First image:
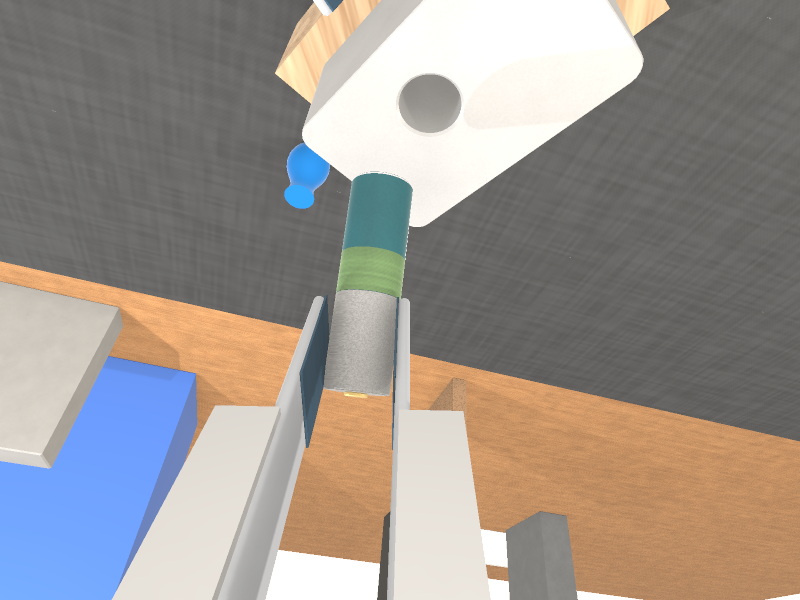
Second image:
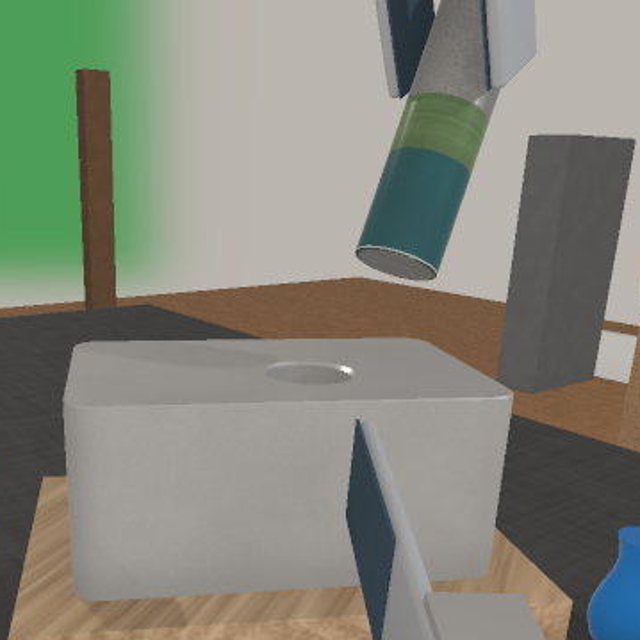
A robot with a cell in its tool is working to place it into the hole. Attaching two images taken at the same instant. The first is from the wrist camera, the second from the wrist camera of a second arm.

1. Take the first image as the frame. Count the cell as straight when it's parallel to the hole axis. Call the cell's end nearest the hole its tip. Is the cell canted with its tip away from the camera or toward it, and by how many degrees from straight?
Tip toward the camera, 26°

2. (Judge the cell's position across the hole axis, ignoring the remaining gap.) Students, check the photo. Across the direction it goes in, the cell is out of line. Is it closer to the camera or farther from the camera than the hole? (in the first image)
Farther

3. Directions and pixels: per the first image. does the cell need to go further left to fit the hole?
no
